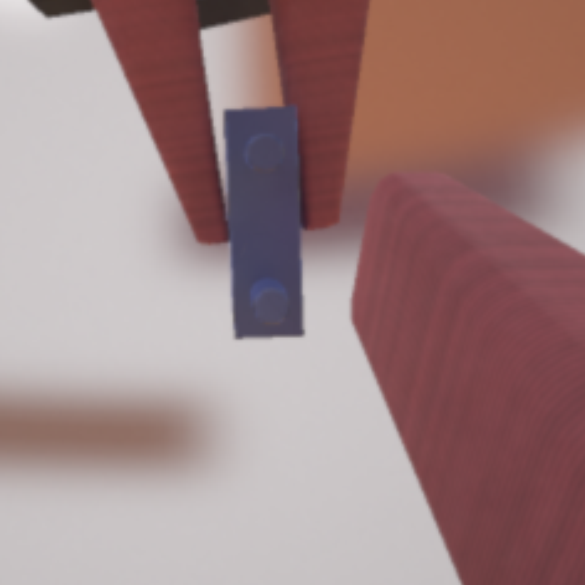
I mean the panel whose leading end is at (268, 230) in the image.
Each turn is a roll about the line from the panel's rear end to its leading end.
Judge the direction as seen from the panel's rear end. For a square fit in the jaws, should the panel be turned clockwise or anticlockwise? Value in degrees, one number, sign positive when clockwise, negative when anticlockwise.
5
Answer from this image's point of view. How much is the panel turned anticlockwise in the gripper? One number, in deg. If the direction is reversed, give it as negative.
-5
